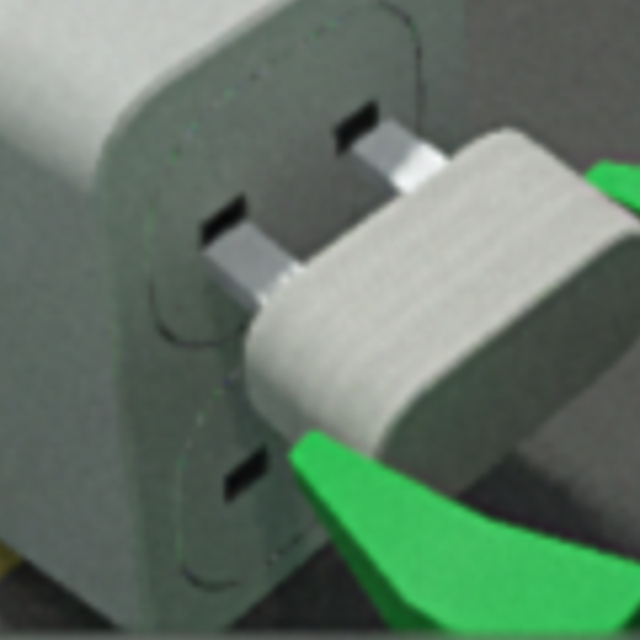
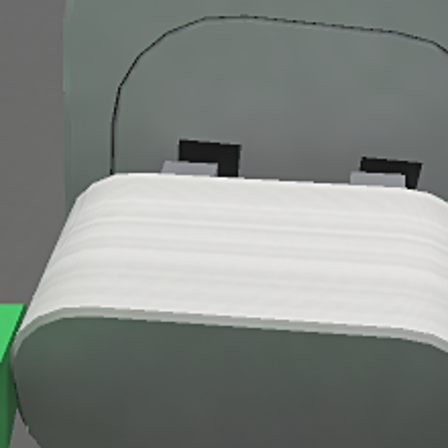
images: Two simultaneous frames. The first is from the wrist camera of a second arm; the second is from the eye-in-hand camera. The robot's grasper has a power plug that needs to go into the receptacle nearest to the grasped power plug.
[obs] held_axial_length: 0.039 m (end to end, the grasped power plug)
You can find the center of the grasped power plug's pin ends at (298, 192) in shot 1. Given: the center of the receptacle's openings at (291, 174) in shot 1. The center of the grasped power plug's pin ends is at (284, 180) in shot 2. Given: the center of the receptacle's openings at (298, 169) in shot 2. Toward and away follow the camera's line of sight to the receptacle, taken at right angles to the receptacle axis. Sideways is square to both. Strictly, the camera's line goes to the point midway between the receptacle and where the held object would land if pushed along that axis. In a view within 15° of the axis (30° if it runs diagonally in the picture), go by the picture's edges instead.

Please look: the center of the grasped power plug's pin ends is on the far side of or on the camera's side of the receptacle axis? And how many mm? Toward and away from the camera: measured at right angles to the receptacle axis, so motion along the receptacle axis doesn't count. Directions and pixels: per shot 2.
0.4 mm to the camera's side
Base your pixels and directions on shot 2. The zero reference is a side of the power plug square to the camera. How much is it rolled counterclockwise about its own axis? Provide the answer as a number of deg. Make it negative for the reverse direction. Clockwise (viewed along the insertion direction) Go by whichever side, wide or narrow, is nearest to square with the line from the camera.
7.2
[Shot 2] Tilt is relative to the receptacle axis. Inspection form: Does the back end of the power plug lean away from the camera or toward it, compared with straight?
The back end leans 2.1° away from the camera.
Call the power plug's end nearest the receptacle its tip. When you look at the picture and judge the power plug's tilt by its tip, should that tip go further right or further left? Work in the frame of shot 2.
The tip should go further left.
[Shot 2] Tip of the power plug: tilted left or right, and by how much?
Right by 6.6°
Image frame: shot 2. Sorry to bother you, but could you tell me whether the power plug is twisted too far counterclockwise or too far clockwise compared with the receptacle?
Counterclockwise
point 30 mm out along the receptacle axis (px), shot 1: (479, 284)
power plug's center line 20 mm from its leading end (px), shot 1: (409, 282)
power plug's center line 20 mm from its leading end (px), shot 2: (266, 282)
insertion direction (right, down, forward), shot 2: [0.00, -0.63, 0.77]
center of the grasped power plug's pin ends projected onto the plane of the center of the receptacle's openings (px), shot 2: (283, 167)
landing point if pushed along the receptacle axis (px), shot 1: (280, 182)
